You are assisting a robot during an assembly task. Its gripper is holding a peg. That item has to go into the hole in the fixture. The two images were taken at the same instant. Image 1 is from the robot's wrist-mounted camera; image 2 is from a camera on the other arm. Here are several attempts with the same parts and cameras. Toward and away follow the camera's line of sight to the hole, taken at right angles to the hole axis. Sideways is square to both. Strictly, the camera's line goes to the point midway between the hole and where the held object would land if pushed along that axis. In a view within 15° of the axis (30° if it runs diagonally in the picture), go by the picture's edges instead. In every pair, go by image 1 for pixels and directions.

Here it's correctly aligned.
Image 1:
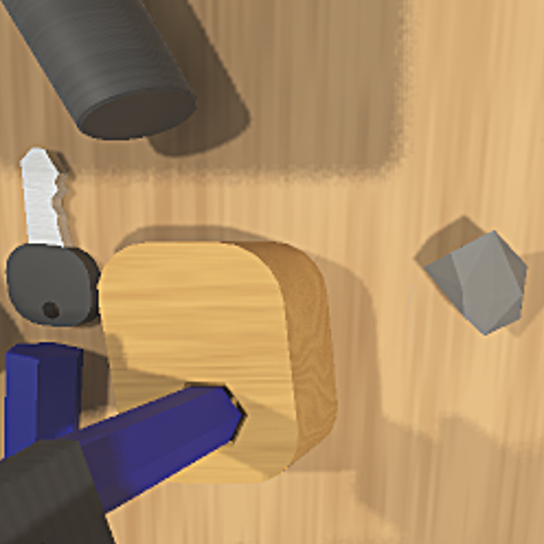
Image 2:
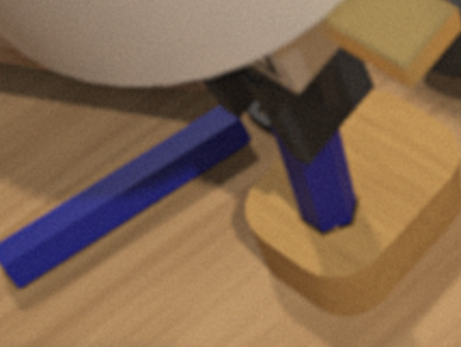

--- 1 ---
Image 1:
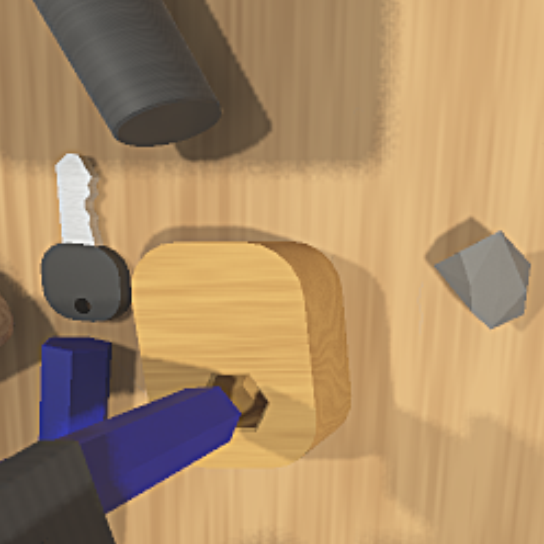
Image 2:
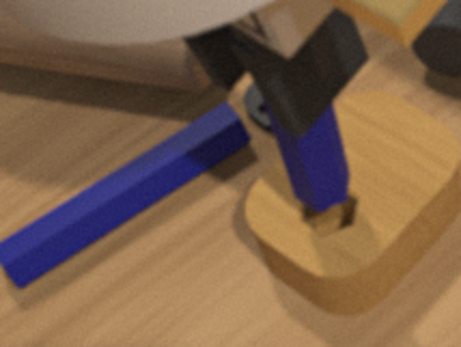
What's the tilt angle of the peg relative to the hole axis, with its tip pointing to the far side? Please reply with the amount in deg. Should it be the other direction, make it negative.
0
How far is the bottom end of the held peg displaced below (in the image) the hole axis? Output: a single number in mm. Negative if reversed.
-0.1
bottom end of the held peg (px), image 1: (209, 414)

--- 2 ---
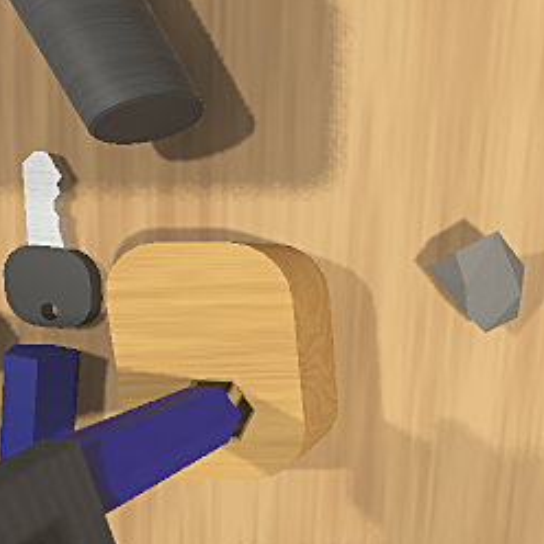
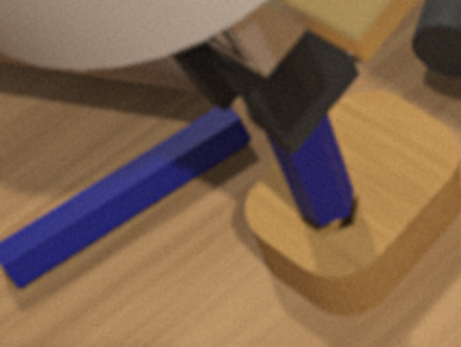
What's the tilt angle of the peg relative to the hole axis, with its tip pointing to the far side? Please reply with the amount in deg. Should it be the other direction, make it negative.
-3
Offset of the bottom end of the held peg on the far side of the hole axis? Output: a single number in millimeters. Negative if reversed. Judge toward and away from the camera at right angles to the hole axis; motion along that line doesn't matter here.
0.0
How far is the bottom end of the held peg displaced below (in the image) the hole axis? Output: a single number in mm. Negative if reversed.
0.1
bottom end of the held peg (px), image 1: (209, 414)
